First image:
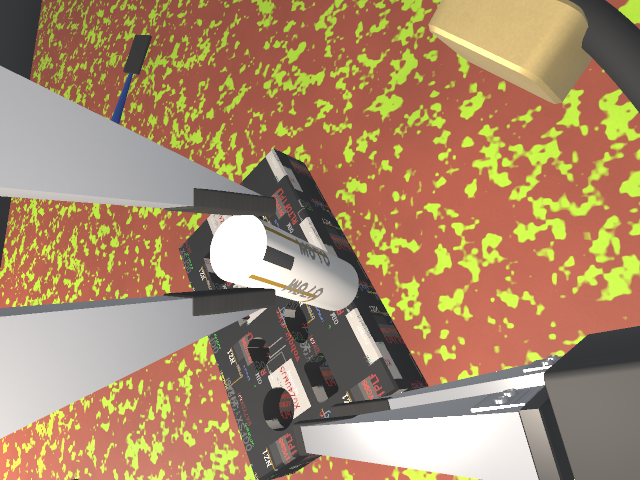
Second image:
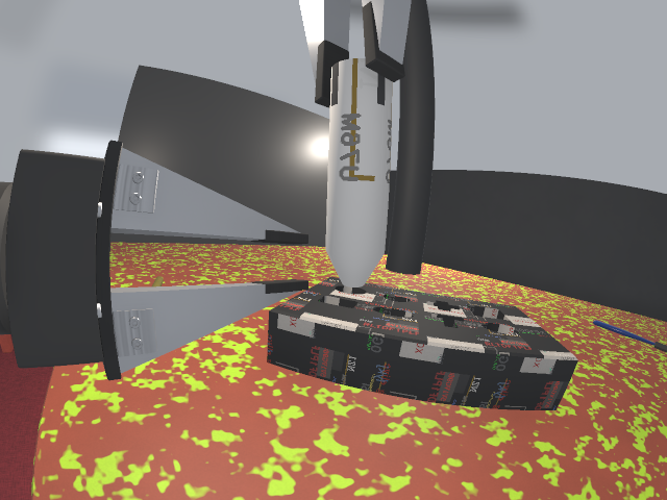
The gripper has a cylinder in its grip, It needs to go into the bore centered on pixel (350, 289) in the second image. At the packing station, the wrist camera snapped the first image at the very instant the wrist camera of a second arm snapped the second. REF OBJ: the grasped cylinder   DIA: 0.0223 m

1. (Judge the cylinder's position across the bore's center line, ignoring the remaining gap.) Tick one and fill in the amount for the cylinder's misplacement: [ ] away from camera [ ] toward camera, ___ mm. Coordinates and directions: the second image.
Toward camera, 85.2 mm

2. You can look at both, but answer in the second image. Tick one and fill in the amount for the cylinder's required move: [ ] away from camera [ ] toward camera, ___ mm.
Away from camera, 85.2 mm

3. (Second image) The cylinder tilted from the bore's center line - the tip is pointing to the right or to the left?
Right

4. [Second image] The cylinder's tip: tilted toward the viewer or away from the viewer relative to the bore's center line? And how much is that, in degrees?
Away, 9 degrees

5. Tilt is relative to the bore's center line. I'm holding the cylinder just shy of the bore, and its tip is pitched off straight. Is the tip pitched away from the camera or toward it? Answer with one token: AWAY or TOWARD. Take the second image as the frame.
AWAY
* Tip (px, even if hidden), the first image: (348, 290)
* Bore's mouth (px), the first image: (278, 408)
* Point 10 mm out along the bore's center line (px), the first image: (265, 410)
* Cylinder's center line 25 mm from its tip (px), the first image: (322, 280)
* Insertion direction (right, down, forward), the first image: [0.61, 0.18, 0.77]
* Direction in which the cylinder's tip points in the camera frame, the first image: [0.47, 0.25, 0.84]
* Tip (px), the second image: (353, 283)
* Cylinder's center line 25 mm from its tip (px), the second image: (356, 219)
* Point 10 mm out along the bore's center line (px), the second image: (352, 276)
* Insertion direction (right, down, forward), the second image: [-0.12, 0.98, 0.13]
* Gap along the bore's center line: 24.3 mm
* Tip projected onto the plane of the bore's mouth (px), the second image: (345, 339)
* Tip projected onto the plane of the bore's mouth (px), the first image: (376, 295)
